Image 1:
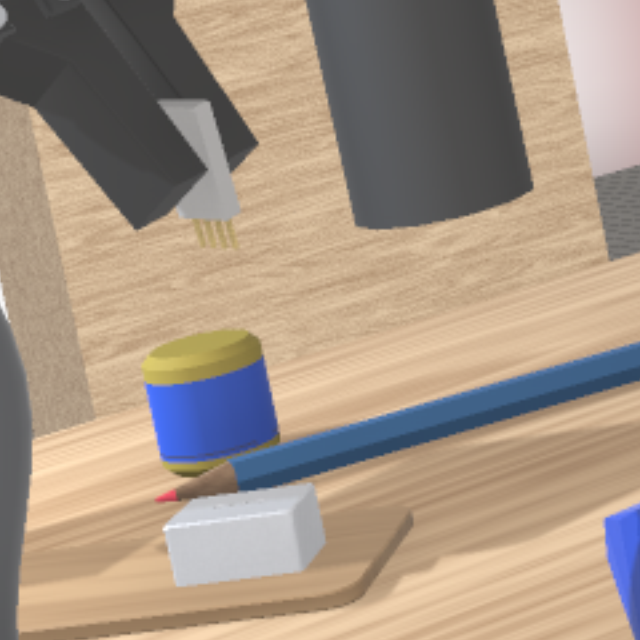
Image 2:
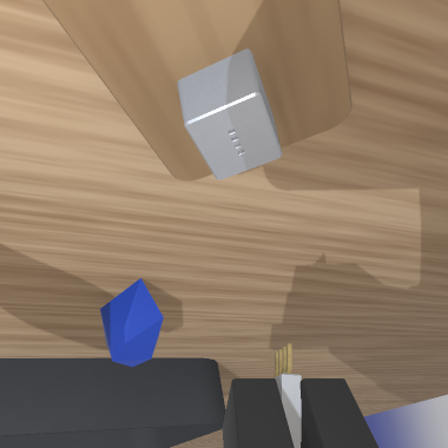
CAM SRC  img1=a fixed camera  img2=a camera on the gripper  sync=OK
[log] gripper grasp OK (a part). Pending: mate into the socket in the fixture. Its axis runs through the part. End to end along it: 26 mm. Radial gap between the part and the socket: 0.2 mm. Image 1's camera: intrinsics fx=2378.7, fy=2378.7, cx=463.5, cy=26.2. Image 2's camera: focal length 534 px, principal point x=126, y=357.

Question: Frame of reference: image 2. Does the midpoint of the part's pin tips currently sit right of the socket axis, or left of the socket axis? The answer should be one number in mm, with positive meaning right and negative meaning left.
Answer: 0.7

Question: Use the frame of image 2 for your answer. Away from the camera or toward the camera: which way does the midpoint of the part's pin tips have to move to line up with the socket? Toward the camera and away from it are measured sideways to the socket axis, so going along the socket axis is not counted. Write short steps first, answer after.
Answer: Image 2: tip at x=282, y=348, socket at x=236, y=142
Image 1: tip at x=219, y=247, socket at x=239, y=504
Let g be the gap along the axis, d the offset away from image 2's camera, and s the offset to the right in image 2
s ≈ 0.7 mm
In image 2 it looks 38.8 mm out along the axis: 0.81 g + 0.58 d = 38.8
In image 1 it looks 5.6 mm across the axis (right is positive): 0.87 d + 0.49 s = 5.6
Solving: g = 43.6 mm, d = 6.0 mm
=> Toward

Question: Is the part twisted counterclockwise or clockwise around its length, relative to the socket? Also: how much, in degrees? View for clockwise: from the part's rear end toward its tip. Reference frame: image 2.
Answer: Clockwise, 27°

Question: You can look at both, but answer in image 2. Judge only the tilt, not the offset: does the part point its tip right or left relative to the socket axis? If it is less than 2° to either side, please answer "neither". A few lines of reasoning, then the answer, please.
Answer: Tip at x=282, y=348
10 mm back along its center line: x=282, y=399
If it were straight, that would be at x=293, y=398
The difference has a component of 11.3 px left
At about 5.48 px/mm, that's 11.3 / 5.48 = 2.1 mm
Its rear end leans asin(2.1 / 10) = 12° that way, so its tip points right
=> Right

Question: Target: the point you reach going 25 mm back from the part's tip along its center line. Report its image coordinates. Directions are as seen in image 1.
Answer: x=178, y=108

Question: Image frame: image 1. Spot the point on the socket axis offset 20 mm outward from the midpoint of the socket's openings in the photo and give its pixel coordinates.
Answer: x=214, y=389

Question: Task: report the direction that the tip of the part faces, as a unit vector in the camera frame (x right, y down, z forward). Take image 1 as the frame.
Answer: [0.24, 0.93, 0.28]

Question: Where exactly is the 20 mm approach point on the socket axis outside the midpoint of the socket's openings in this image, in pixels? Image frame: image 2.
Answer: x=254, y=228

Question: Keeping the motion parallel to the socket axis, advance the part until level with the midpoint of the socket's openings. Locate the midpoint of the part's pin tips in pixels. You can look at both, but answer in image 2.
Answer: x=243, y=158

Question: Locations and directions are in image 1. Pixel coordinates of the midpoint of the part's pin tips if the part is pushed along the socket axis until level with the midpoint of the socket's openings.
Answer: x=272, y=499
